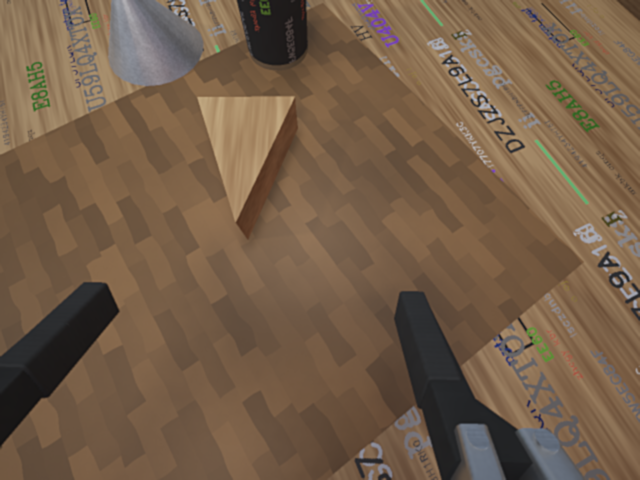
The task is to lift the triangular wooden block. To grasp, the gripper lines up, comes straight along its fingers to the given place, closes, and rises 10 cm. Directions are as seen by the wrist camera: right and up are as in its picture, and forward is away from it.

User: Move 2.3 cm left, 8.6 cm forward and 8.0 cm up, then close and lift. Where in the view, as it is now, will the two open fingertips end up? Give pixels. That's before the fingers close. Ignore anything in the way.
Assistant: (169, 153) and (328, 158)

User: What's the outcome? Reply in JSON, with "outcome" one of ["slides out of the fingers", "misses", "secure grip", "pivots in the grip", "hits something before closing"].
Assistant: {"outcome": "secure grip"}

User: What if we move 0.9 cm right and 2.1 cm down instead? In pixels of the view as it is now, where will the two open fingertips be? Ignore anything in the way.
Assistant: (137, 352) and (418, 360)

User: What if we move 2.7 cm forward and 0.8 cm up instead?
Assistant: (154, 269) and (381, 275)

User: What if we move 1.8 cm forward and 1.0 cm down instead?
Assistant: (143, 311) and (385, 318)

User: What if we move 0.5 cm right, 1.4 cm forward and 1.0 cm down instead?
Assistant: (150, 313) and (399, 320)

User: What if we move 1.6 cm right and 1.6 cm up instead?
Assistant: (157, 254) and (439, 262)

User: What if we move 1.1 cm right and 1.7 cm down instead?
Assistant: (143, 342) and (424, 350)

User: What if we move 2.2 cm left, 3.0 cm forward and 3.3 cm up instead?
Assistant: (112, 216) and (334, 222)

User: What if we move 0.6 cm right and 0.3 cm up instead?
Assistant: (130, 290) and (412, 298)
